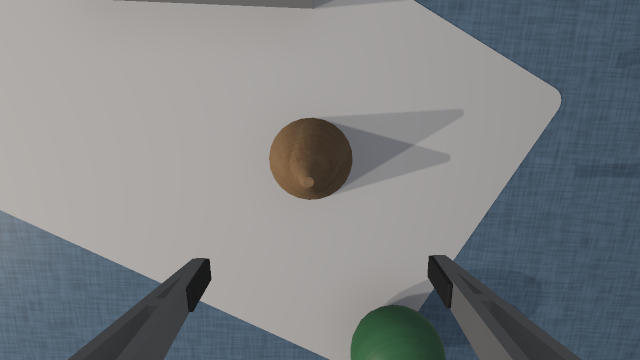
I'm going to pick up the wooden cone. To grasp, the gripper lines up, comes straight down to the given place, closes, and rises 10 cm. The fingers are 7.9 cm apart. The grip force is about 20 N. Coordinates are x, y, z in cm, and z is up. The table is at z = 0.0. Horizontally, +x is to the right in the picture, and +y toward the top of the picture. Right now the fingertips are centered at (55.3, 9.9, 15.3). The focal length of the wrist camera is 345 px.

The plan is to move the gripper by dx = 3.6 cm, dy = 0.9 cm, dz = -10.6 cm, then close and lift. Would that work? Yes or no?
No

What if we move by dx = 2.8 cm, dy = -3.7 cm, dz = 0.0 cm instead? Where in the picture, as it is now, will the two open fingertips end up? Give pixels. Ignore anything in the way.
(291, 355) and (492, 352)

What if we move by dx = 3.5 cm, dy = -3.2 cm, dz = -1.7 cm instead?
(309, 315) and (490, 313)

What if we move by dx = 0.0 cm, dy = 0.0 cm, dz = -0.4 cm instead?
(214, 263) and (424, 260)

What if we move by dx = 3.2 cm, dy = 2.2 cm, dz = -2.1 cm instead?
(300, 194) and (493, 191)

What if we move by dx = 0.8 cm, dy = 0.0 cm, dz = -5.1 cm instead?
(256, 219) and (412, 217)

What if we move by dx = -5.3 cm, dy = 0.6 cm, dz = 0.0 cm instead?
(61, 254) and (281, 251)

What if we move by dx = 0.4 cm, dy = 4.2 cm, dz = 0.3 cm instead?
(211, 155) and (453, 152)
